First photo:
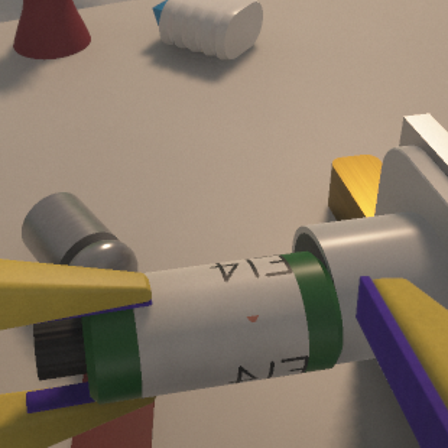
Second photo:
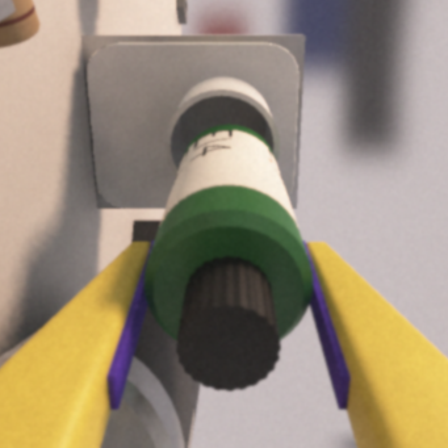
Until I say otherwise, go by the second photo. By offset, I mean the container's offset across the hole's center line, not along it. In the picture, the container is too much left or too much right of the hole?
Too much right
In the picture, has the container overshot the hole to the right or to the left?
It has overshot to the right.
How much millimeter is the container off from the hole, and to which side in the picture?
2.2 mm to the right
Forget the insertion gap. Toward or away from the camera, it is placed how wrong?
Too far away from the camera
